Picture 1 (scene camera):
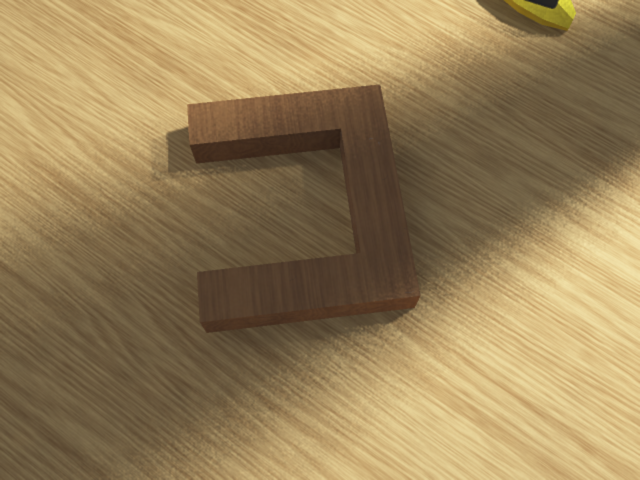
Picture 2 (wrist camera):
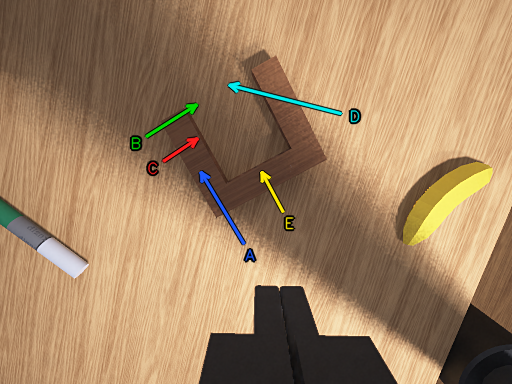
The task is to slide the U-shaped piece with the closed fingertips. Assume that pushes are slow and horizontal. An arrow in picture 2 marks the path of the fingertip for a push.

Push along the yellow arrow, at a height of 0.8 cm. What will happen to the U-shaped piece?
It slides along with almost no turn.

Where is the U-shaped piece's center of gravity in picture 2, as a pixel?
(250, 150)
